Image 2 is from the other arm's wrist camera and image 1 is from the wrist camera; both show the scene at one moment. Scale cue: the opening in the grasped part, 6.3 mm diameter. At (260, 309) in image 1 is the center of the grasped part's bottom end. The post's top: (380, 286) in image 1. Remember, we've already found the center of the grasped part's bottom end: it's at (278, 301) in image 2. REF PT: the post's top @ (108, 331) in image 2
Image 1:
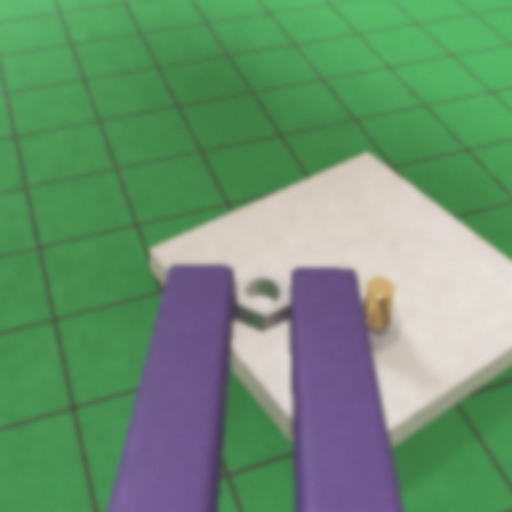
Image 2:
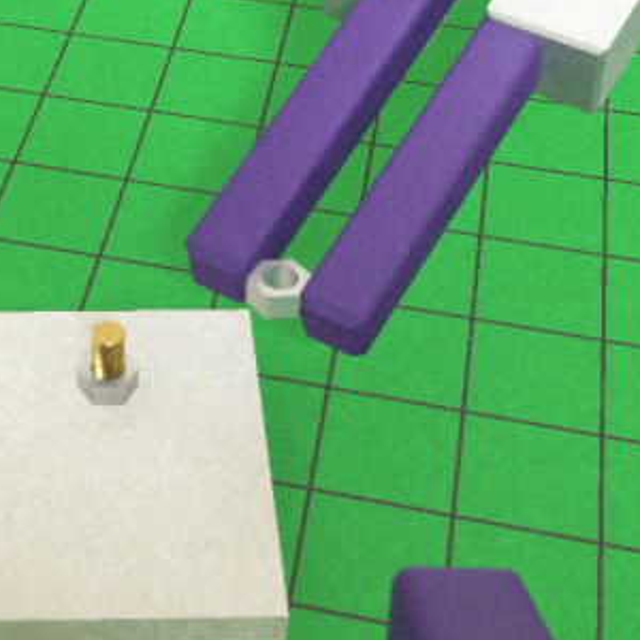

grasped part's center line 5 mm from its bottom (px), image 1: (263, 291)
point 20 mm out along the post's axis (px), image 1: (391, 213)
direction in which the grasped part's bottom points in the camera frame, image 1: [-0.10, 0.79, 0.60]
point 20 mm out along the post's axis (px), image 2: (110, 247)
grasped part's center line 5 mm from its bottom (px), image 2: (280, 278)
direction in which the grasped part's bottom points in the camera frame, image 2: [0.03, 0.78, 0.63]
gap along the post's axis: 9.2 mm
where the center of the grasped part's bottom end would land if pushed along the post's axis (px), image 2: (274, 338)
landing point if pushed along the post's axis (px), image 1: (259, 342)
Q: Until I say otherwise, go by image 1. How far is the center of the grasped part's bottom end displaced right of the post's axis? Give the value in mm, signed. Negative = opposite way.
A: -22.7
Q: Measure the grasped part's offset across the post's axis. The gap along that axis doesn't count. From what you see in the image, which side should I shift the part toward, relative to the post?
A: The right
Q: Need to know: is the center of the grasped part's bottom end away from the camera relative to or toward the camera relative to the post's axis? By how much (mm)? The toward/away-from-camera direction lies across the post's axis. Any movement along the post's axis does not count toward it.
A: 17.8 mm toward
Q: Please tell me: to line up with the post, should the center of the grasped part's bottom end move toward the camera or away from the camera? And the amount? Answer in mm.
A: 17.8 mm away
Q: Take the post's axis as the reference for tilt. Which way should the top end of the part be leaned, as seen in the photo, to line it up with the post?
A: Left
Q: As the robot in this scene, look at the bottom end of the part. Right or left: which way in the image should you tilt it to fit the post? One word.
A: right
